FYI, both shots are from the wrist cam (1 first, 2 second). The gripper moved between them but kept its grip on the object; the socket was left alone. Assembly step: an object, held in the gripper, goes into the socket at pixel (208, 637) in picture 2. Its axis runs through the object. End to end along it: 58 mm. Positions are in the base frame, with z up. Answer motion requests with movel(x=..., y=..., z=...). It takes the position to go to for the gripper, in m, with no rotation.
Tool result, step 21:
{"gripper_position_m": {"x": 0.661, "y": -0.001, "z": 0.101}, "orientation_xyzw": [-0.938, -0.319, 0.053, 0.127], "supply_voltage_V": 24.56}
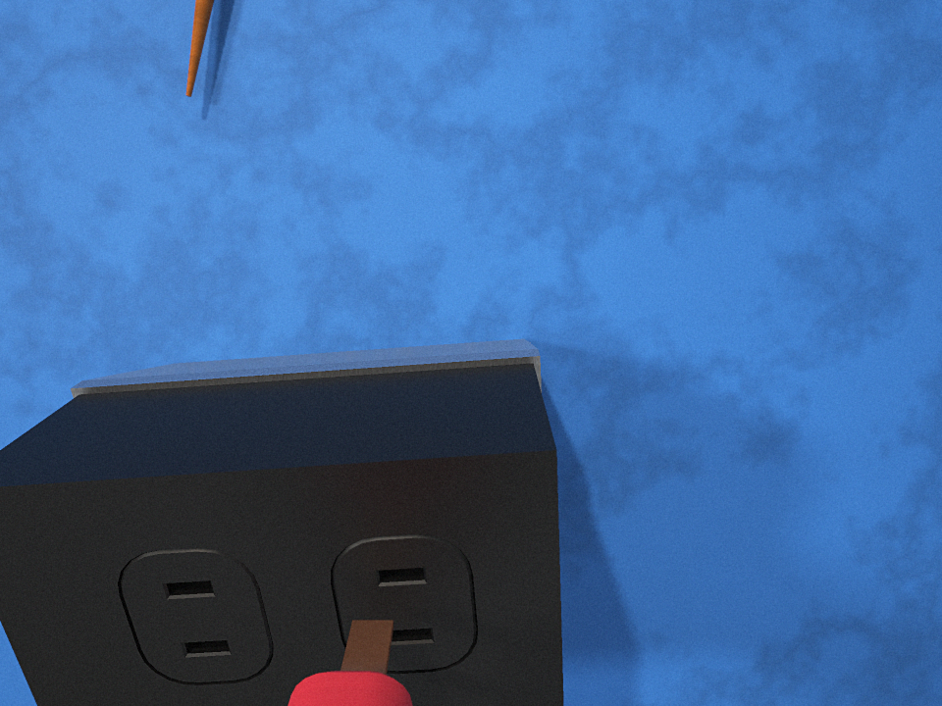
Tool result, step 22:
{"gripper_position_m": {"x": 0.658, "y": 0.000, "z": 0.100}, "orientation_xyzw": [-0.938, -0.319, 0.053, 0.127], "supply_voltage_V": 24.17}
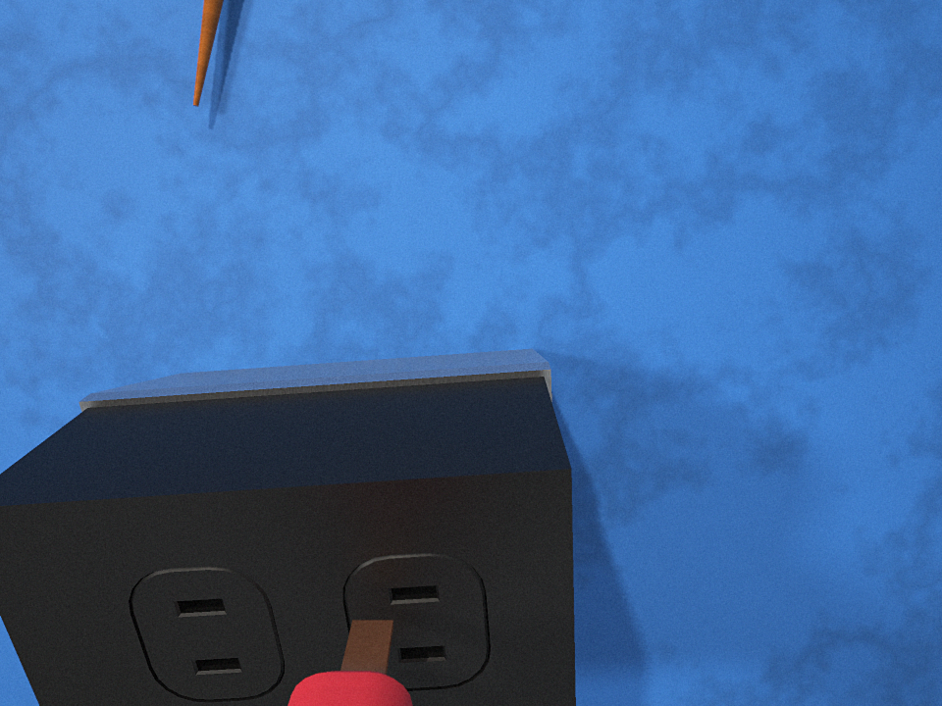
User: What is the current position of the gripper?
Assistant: {"x": 0.658, "y": 0.000, "z": 0.100}
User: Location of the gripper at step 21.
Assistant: {"x": 0.661, "y": -0.001, "z": 0.101}
